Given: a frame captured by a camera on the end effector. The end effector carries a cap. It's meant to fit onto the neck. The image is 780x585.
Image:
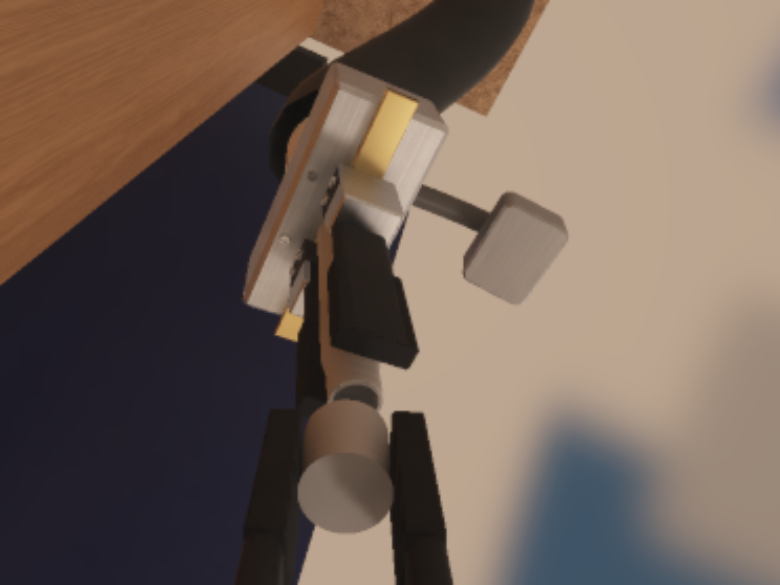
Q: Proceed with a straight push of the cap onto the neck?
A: No. Tilt the cap's tail end 3.0 degrees right and 10.7 degrees away from the camera, pivoting on its leading end. Move the cap 3.3 mm right. Then slide it straight on.
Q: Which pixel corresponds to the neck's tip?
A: x=355, y=402
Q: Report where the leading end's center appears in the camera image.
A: x=346, y=436
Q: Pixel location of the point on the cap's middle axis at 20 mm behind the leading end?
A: x=345, y=487
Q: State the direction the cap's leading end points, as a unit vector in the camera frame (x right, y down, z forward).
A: [0.02, -0.25, 0.97]
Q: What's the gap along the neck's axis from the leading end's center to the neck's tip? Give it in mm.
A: 11.8 mm
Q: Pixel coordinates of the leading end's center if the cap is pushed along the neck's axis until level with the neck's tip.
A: x=344, y=405
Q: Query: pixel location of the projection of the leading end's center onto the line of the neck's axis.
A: x=358, y=433
